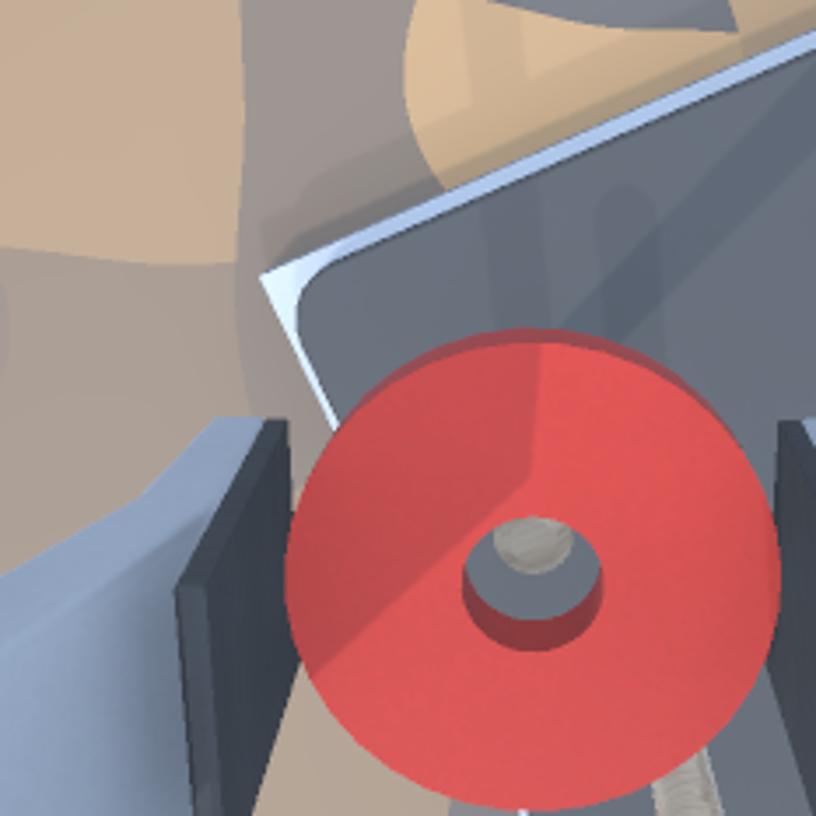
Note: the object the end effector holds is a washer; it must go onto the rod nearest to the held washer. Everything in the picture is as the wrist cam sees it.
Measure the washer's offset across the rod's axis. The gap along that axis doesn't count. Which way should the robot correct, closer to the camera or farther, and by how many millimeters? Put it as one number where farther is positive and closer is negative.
+2 mm
